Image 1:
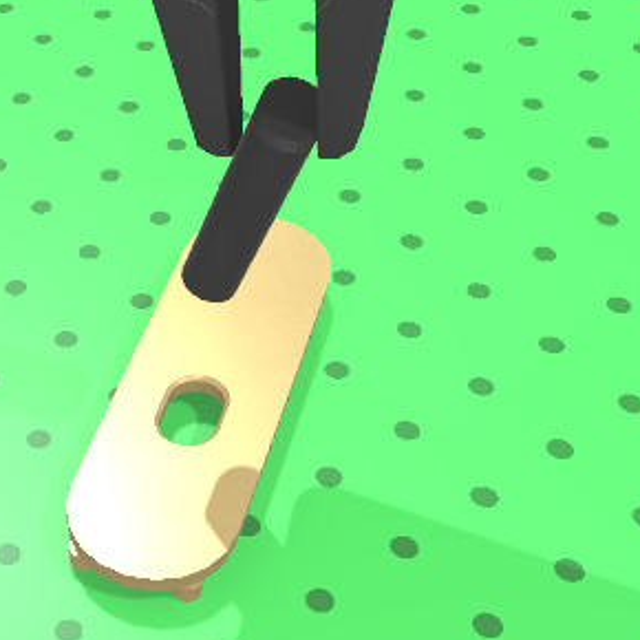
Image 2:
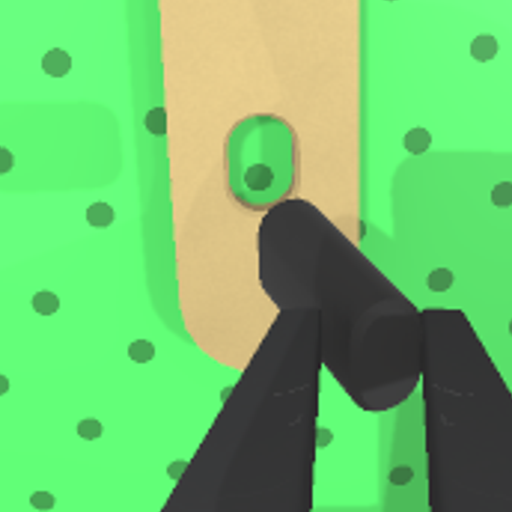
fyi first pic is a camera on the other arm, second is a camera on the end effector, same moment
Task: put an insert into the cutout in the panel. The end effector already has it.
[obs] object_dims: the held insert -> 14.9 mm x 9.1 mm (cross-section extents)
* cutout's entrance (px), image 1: (192,409)
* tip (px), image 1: (212,271)
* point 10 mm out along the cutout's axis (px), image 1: (197,369)
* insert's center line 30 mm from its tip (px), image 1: (291,111)
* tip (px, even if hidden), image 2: (287,247)
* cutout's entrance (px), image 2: (262,166)
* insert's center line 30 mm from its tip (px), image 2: (388,358)
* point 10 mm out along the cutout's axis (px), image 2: (268,191)
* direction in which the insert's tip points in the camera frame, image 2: [-0.42, -0.40, 0.81]
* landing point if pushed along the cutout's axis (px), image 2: (264,160)
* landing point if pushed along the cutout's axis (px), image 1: (195,406)
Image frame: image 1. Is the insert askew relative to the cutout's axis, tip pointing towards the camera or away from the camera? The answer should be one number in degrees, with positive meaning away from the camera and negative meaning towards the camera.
4.3
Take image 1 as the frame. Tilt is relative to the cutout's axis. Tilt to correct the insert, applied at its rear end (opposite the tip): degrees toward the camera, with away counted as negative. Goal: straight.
-4.3°
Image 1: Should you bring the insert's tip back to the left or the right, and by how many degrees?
The right, 14.6°
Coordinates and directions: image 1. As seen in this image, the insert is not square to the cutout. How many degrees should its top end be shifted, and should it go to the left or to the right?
14.6 degrees, to the left
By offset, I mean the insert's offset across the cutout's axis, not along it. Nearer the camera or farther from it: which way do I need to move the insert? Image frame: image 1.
Nearer the camera.
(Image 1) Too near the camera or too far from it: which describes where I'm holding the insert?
Too far from it.
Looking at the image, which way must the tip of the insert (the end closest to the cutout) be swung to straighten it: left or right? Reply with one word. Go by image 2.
right
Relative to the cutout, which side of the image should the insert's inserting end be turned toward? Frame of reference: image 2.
Right
